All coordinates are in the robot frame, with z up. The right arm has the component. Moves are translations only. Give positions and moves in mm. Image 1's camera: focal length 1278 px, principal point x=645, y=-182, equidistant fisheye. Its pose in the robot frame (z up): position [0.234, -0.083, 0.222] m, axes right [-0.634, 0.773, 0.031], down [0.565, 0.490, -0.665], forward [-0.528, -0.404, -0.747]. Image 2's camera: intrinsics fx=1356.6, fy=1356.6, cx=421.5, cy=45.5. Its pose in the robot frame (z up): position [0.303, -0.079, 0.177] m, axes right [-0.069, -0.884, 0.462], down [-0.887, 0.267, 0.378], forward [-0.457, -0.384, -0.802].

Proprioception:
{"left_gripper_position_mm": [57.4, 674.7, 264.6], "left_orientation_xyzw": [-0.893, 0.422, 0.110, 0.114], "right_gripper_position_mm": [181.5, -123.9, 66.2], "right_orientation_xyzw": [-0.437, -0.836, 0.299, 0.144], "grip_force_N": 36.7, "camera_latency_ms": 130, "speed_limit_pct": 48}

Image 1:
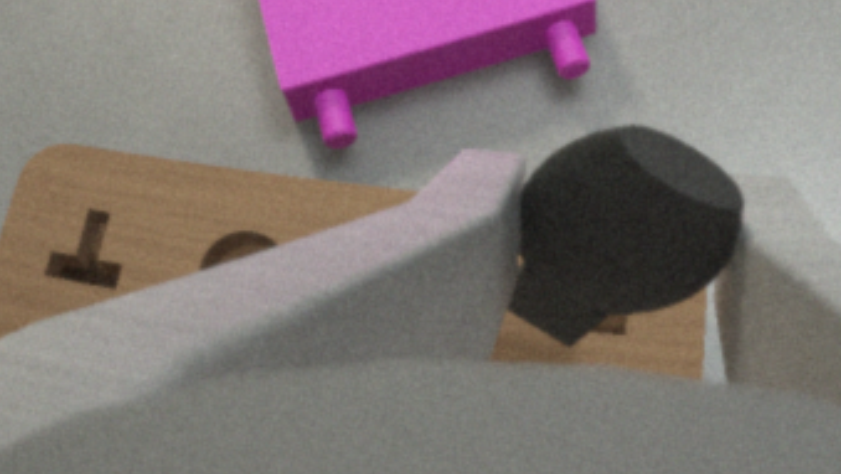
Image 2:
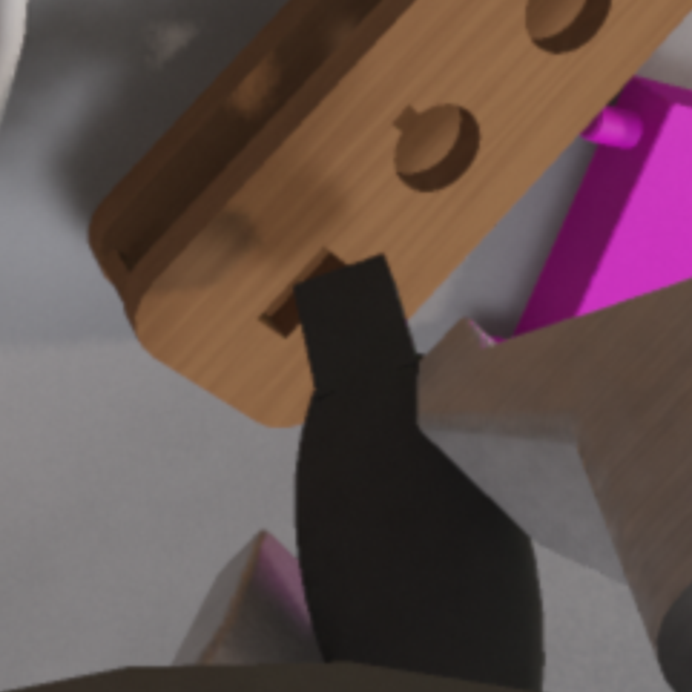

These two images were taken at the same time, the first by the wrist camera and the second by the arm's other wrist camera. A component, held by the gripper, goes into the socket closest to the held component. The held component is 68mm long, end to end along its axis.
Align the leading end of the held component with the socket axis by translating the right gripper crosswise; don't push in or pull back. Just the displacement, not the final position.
[-6.4, 2.9, 0.0]

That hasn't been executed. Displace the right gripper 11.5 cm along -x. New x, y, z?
[66.5, -123.9, 66.2]
